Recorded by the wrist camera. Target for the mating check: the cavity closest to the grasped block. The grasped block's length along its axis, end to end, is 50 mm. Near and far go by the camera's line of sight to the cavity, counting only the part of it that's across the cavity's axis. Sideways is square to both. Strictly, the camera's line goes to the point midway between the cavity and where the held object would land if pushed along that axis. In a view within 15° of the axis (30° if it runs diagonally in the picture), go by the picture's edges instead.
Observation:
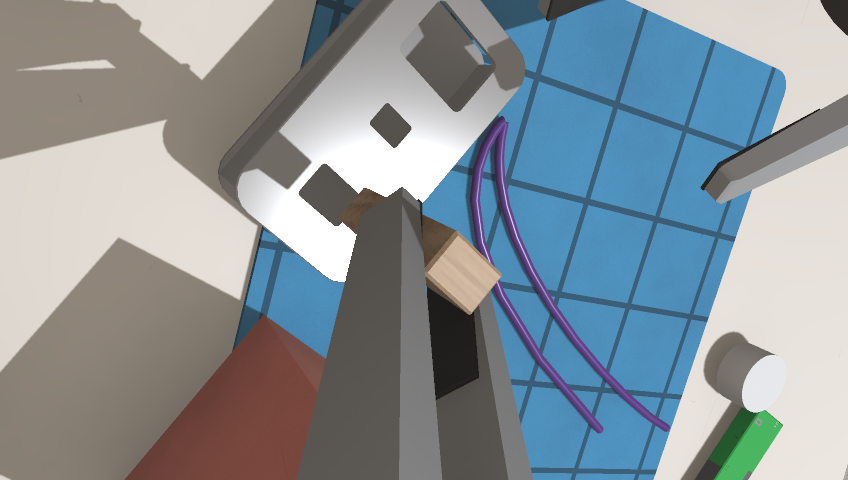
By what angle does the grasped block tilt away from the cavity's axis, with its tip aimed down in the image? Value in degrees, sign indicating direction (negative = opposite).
1
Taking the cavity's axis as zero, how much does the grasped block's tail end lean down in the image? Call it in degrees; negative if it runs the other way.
-1
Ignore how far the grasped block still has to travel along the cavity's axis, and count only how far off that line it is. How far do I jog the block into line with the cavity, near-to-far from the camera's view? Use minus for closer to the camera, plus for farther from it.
-0.7 mm
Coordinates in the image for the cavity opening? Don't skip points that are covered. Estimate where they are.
(330,195)
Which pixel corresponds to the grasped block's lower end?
(370,220)
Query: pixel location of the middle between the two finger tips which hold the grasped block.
(424,235)
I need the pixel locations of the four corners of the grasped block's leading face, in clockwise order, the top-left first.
(364,189), (399,222), (377,249), (340,217)
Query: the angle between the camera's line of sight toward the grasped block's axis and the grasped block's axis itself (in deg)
25
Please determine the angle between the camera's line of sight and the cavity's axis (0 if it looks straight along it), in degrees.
21
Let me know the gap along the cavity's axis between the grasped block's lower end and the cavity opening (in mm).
30.9
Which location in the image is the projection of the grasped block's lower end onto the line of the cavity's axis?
(368,218)
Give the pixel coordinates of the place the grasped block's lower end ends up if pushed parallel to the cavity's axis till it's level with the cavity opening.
(332,197)
